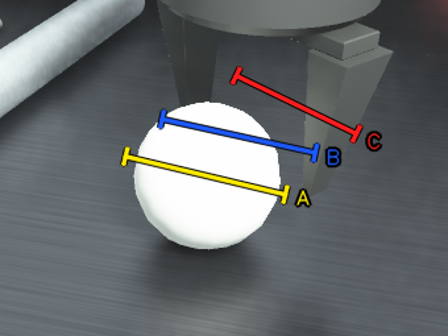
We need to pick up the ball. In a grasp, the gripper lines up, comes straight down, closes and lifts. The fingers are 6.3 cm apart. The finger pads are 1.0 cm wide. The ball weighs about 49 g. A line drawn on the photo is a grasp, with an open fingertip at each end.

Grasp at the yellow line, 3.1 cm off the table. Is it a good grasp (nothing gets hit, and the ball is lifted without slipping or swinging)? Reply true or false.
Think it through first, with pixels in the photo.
Open fingertips: (125, 156) and (285, 194)
Way in: clear.
The fingers overlap it by 2.3 cm from their tips.
Width at the pads: 5.2 cm
Once gripped, the pads press on it about 10° from head-on.
Weight: about 49 g
Center of mass: (206, 176), 0.6 cm horizontally from the middle of where it's gripped
The pads can hold that.
Answer: true
